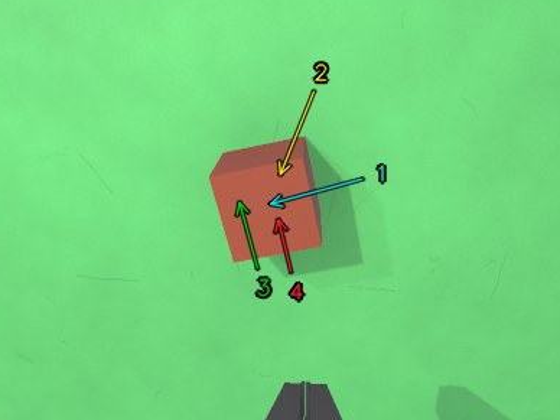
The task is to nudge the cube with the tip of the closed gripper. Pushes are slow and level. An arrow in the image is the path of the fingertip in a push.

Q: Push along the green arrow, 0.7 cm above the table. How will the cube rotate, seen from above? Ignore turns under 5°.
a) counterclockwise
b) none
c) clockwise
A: c
